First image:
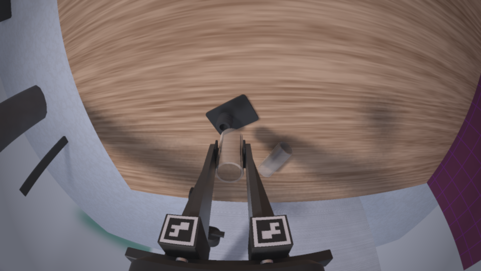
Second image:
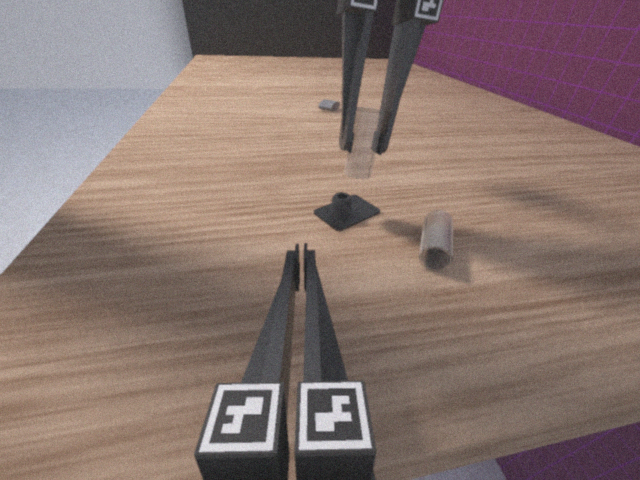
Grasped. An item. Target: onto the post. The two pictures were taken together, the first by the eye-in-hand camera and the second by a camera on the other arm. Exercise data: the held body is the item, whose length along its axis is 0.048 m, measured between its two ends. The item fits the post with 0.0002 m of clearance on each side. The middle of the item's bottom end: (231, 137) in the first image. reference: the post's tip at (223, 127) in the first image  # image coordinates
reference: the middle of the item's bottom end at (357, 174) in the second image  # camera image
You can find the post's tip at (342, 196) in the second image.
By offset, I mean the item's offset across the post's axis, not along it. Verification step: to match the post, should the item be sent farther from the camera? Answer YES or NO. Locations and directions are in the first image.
YES
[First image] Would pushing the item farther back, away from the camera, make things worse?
No
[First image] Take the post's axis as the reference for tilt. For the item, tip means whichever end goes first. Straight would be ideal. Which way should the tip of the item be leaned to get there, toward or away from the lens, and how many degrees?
Toward the lens, 6°
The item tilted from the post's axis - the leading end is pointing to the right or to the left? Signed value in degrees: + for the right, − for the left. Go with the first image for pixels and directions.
-3
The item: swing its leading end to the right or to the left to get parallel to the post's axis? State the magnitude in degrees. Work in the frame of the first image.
right, 3°
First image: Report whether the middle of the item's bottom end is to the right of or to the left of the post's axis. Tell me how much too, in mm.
right, 10.4 mm
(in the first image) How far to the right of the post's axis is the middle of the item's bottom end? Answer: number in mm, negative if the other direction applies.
10.4
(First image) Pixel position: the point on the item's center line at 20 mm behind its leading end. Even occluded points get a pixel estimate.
(230, 150)
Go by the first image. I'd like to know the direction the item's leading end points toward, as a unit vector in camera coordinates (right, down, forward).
[0.00, -0.53, 0.85]
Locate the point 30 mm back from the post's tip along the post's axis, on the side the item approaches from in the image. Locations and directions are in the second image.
(345, 162)
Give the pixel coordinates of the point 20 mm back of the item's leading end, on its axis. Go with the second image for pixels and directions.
(361, 149)
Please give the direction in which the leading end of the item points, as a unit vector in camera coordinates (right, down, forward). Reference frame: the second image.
[-0.10, 0.84, 0.53]
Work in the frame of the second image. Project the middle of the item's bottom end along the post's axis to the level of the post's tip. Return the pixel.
(354, 195)
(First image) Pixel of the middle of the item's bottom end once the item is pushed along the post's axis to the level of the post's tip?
(233, 126)
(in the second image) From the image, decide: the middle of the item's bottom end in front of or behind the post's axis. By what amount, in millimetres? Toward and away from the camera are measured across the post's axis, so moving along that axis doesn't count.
behind, 4.4 mm
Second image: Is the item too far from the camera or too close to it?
Too far from the camera, by 4.4 mm.
